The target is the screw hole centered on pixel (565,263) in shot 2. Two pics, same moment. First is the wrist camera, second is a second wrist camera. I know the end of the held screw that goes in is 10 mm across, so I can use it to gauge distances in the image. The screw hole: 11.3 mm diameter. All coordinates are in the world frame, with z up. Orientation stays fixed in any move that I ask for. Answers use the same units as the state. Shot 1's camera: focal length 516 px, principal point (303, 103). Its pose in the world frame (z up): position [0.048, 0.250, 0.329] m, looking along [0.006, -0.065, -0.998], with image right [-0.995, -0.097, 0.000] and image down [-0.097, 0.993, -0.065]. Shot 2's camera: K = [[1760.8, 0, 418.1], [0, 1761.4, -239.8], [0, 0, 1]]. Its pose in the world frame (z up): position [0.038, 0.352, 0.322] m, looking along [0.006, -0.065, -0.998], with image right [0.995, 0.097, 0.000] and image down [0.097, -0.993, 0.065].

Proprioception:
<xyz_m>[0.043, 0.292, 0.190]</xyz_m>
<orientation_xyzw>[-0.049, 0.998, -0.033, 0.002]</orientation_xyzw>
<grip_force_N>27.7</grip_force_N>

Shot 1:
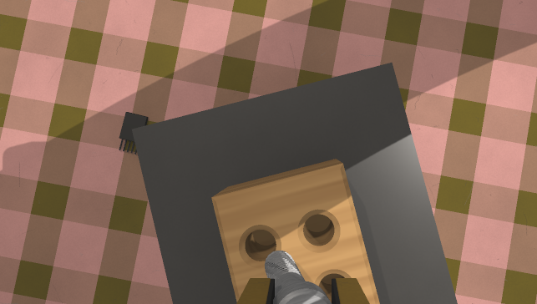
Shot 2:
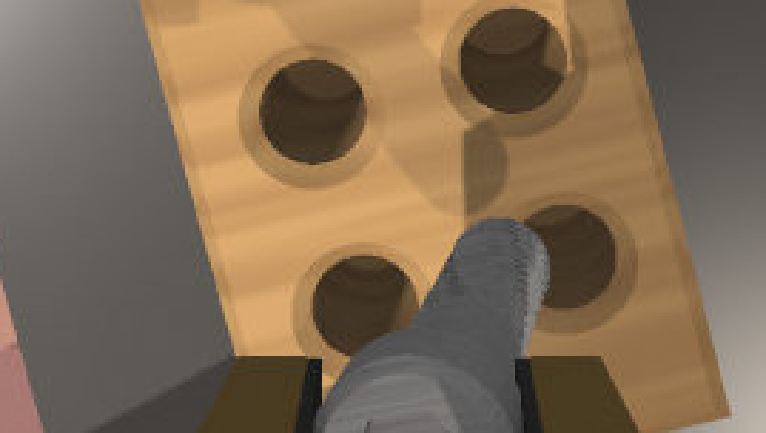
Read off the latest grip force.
27.7 N
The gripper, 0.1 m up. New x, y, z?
[0.043, 0.292, 0.290]
